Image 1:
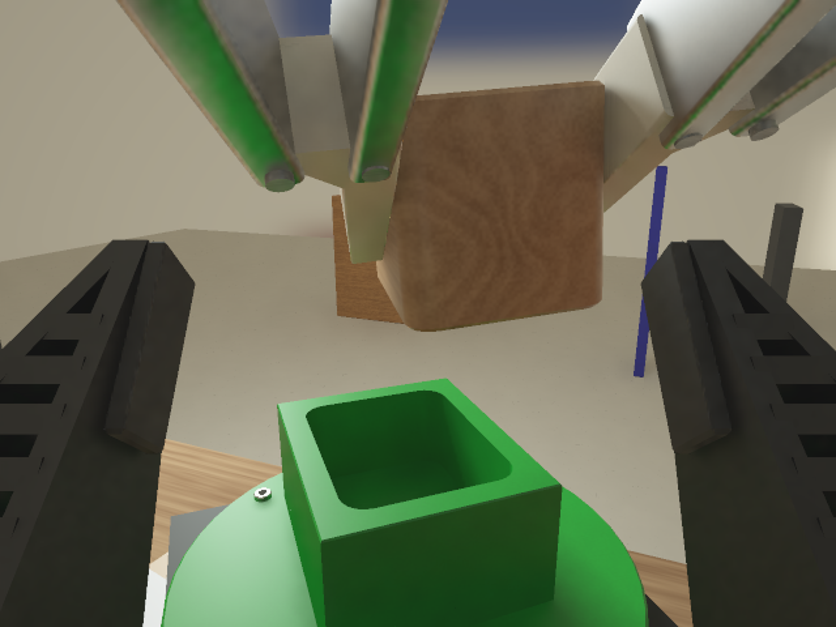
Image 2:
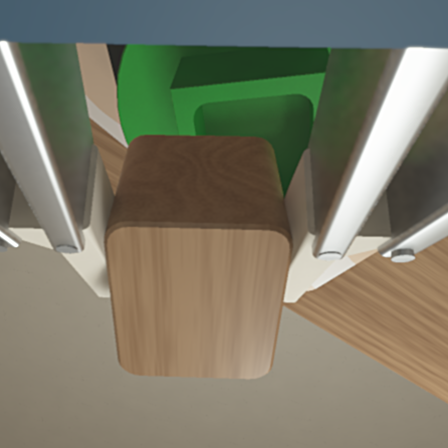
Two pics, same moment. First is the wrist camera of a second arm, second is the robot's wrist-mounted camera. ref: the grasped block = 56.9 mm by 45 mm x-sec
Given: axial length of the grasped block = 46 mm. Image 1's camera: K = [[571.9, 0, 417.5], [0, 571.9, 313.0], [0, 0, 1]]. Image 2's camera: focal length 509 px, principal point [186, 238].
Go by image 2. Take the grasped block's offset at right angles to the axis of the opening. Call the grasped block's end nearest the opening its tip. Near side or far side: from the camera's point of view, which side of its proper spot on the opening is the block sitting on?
Near side
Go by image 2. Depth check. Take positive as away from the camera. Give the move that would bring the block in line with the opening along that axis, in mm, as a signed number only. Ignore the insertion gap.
+6.1
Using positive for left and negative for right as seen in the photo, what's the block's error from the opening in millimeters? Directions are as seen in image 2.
+19.3 mm
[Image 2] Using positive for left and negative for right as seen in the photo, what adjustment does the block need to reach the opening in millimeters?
-19.3 mm
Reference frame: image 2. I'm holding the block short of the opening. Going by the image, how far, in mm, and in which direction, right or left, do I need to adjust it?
19.3 mm, right
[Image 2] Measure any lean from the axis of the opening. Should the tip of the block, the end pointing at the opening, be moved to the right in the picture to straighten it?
Yes
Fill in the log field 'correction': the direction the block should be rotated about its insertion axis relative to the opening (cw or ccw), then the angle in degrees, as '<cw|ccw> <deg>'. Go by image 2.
ccw 9
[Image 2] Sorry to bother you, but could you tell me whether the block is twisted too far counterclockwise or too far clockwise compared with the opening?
Clockwise
